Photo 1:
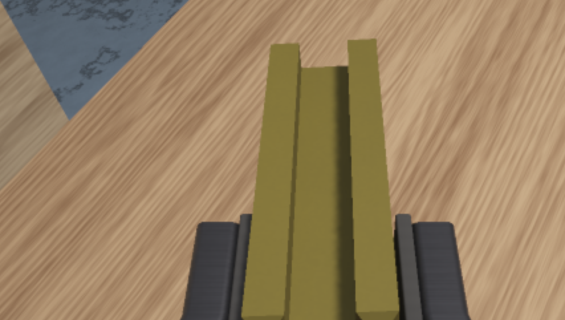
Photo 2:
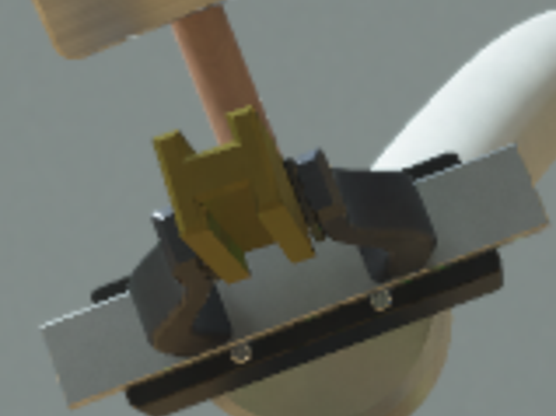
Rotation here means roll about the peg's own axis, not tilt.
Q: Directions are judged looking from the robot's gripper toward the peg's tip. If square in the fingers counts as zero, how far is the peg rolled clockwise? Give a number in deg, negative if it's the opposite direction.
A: -4
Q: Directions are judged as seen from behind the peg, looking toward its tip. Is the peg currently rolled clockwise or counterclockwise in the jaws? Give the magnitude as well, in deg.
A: 4° counterclockwise
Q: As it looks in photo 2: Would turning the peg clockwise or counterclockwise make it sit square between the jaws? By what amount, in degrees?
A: 4° counterclockwise
